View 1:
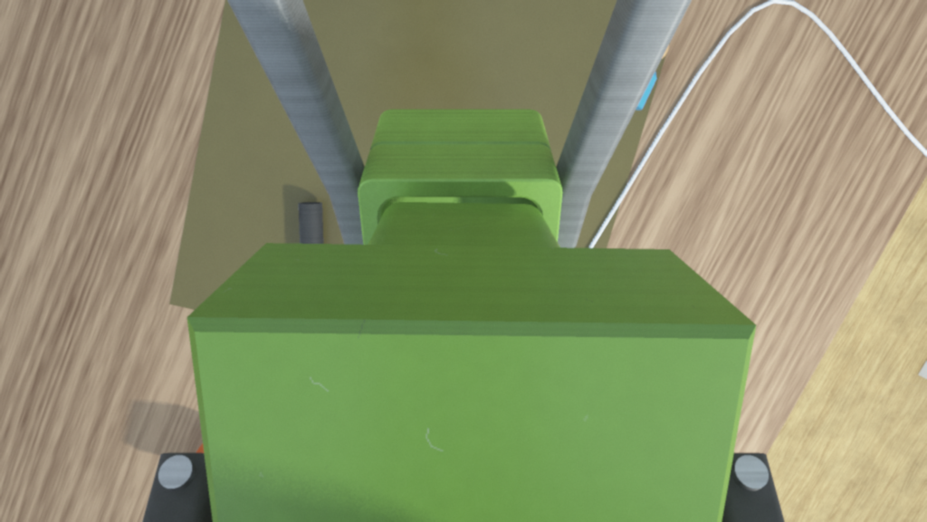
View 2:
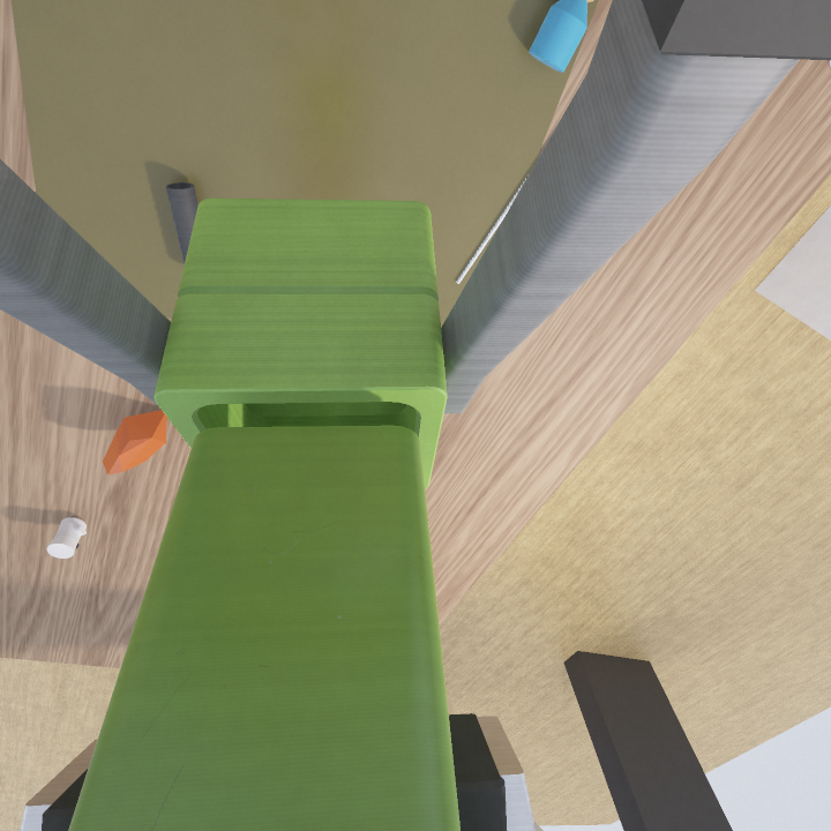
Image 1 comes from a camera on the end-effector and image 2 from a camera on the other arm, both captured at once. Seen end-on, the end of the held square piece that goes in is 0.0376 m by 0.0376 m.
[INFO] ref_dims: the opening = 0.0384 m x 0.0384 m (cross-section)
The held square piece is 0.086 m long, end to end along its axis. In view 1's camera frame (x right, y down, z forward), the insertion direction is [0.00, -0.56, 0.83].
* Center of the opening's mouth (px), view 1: [460, 265]
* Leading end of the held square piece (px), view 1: [461, 280]
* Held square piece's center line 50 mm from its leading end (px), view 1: [464, 385]
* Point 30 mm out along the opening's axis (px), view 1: [459, 345]
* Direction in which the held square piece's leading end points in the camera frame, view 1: [-0.01, -0.30, 0.95]
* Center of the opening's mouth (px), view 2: [317, 453]
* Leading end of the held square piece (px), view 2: [315, 496]
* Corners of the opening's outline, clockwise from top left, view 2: [187, 406], [418, 403], [409, 485], [243, 489]
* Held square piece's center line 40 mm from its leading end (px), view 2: [295, 742]
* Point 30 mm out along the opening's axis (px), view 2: [310, 610]
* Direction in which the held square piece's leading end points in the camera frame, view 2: [-0.07, -0.70, 0.71]
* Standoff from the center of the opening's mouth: 10 mm
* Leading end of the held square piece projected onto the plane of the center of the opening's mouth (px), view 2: [318, 447]
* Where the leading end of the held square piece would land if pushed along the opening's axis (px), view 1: [461, 256]
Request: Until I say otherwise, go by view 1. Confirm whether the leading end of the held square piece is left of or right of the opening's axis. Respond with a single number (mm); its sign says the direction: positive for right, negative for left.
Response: 0
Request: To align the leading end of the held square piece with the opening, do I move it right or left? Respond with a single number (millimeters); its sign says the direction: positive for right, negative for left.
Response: 0
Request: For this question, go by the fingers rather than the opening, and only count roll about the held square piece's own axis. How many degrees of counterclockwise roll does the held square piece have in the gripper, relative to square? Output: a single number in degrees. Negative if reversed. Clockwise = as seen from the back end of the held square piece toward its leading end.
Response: -1
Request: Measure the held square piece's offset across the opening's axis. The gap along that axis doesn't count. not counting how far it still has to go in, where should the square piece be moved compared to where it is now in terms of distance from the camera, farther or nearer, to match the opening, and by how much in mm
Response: farther, 3 mm
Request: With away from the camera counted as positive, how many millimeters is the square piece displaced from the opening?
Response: -3 mm
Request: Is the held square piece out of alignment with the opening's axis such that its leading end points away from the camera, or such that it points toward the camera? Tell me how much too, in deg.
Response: Away, 17°
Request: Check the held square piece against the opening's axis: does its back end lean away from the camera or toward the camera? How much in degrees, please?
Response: Toward, 17°
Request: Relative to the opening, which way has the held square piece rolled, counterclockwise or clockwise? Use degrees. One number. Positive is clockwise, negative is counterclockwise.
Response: +1
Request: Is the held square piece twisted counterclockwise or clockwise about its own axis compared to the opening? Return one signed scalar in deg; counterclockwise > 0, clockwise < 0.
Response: -1
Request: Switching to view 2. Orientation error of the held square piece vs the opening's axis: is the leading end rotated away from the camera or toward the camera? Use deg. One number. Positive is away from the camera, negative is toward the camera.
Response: +16
